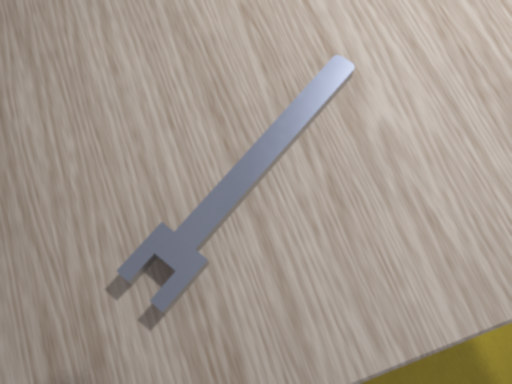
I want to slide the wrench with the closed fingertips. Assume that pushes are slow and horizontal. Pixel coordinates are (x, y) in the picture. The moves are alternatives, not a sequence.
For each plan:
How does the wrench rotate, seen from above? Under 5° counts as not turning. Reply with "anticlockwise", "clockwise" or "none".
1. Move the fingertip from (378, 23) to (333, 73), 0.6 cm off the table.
none
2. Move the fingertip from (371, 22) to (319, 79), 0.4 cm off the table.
none
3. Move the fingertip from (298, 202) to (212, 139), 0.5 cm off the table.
anticlockwise
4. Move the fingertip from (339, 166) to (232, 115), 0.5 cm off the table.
anticlockwise
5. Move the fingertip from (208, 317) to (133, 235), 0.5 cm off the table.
clockwise
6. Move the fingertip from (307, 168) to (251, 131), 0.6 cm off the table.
anticlockwise
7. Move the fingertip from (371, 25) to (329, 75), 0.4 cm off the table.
none
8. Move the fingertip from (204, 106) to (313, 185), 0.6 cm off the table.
clockwise
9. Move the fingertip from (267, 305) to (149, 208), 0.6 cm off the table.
clockwise
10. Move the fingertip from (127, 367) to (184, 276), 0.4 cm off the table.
none
